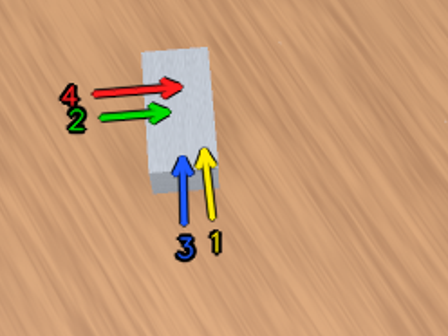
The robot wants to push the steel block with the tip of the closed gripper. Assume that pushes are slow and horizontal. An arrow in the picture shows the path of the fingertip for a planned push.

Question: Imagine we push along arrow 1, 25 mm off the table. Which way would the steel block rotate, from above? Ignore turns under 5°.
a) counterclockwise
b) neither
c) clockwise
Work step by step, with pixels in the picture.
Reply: The push goes from (212, 217) to (204, 151).
In the picture, it goes mostly up.
The center of mass is at (180, 120). Projected to the push's height, it's at (179, 115).
The push's line passes right of the center of mass.
Pushing up, right of the center of mass, turns it counterclockwise.
Answer: a
